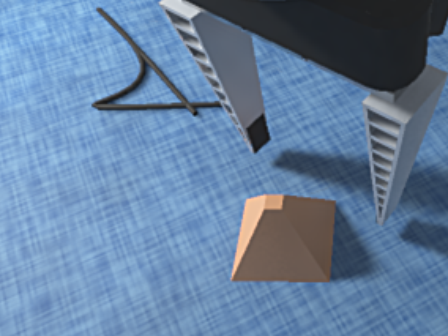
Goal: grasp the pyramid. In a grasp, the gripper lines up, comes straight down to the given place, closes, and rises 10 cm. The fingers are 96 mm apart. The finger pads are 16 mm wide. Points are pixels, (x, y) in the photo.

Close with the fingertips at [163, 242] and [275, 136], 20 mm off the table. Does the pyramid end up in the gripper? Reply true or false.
false
